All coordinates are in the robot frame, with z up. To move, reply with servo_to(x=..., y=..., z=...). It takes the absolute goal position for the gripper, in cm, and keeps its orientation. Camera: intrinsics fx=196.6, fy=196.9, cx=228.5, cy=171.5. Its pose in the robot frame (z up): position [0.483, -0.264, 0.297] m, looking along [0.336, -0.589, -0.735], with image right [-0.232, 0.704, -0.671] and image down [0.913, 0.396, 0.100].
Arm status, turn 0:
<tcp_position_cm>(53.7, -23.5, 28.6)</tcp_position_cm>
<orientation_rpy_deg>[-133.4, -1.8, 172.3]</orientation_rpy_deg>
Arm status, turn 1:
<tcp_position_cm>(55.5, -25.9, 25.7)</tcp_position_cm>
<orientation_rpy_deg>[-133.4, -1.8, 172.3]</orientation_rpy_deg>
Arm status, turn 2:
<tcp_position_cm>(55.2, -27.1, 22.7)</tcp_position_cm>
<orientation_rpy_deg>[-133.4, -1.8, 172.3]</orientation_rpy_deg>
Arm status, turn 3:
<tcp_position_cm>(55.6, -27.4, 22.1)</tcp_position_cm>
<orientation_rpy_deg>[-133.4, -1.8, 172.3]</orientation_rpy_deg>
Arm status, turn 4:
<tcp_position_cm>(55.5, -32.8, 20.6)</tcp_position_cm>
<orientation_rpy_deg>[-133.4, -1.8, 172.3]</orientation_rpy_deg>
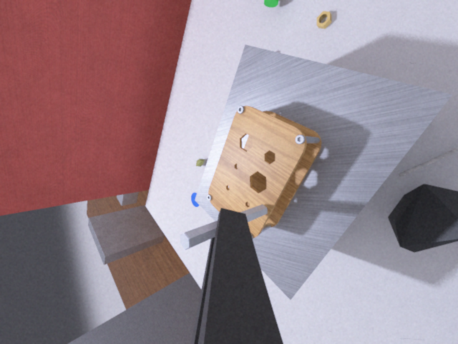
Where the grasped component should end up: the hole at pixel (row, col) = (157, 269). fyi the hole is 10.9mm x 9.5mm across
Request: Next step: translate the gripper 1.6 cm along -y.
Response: servo_to(x=55.5, y=-34.4, z=20.6)
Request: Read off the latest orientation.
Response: [-133.4, -1.8, 172.3]
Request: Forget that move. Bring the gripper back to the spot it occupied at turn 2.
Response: servo_to(x=55.2, y=-27.1, z=22.7)
